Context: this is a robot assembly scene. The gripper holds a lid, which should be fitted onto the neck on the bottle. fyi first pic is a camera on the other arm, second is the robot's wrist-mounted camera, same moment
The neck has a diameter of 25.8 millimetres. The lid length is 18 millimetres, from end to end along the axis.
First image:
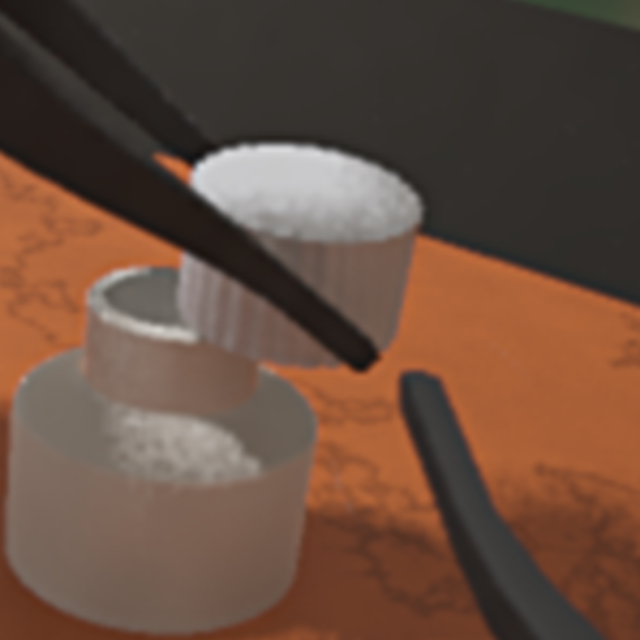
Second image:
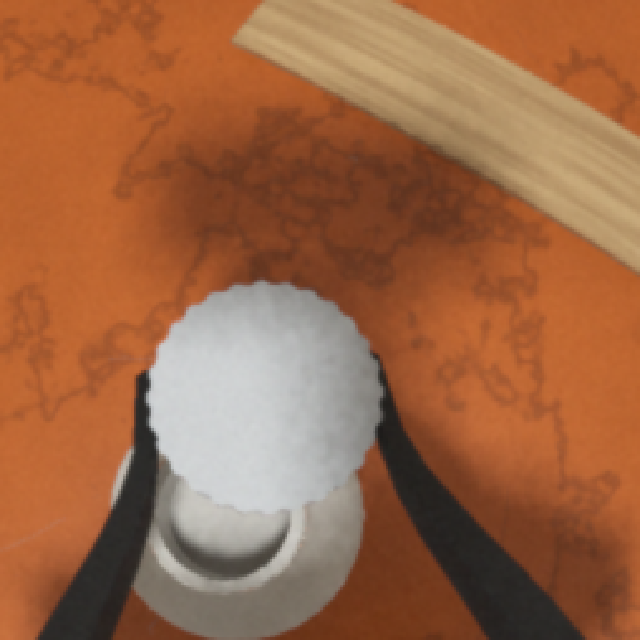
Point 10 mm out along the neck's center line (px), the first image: (183, 233)
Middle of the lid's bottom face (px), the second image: (261, 415)
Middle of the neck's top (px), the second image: (223, 513)
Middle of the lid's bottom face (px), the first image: (288, 311)
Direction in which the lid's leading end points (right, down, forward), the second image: [0.02, 0.25, 0.97]
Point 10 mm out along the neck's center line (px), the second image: (215, 511)
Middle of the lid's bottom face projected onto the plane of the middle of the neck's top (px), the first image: (287, 321)
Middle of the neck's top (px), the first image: (177, 299)
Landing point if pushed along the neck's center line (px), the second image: (262, 416)
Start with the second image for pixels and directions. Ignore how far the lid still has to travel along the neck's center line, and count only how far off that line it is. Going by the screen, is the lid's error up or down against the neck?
The error is up on the screen.
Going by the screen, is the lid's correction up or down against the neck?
The correction is down on the screen.
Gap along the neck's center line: 1.7 mm
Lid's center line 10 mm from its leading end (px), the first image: (298, 247)
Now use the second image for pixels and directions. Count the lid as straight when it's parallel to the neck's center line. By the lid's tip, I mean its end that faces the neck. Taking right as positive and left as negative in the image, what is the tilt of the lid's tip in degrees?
-5°
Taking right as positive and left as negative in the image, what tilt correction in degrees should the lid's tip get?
5°
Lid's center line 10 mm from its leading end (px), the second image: (263, 405)
